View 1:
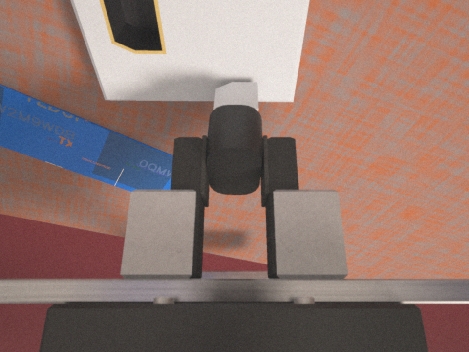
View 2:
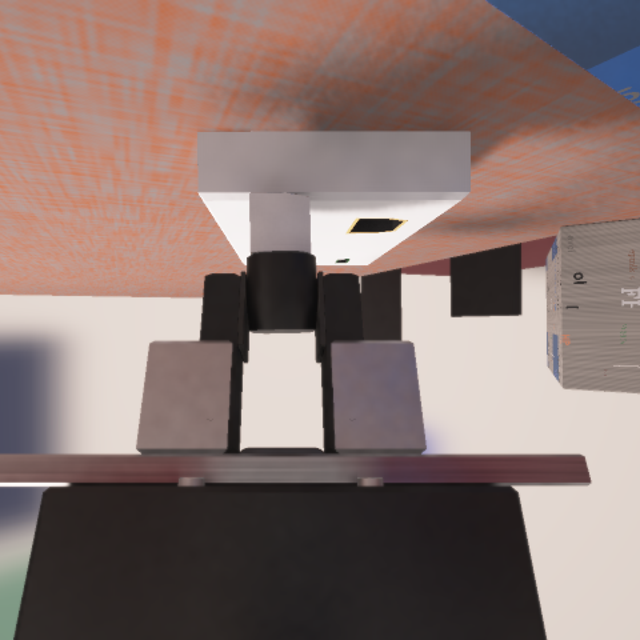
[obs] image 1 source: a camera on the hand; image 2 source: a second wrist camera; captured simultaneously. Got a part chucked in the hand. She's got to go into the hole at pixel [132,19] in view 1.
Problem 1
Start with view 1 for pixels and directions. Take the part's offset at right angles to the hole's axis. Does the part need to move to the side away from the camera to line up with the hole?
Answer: No
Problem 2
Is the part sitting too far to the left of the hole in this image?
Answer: No
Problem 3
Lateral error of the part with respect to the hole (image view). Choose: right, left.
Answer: Right
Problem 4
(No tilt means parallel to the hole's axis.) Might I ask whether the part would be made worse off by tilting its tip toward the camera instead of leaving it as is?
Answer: Yes
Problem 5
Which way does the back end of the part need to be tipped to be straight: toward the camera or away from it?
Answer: The back end needs to be tipped toward the camera.
